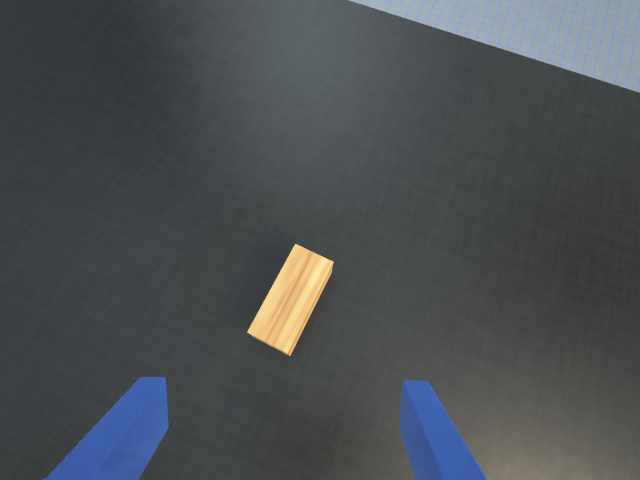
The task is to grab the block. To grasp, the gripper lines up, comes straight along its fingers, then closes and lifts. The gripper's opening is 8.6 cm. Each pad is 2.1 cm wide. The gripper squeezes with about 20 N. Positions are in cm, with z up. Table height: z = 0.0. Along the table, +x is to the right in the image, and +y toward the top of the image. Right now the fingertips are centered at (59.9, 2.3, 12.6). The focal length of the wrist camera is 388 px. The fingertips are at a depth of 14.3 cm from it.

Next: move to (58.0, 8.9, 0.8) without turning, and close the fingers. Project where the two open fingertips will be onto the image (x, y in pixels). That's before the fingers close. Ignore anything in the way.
(210, 292) and (331, 295)

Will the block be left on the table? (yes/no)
no

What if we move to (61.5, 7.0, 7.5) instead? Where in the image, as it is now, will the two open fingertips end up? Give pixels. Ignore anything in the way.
(243, 302) and (404, 305)

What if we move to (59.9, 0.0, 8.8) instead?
(190, 454) and (386, 457)

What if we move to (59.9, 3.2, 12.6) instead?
(170, 377) and (399, 380)

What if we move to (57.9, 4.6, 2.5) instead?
(196, 355) and (332, 357)
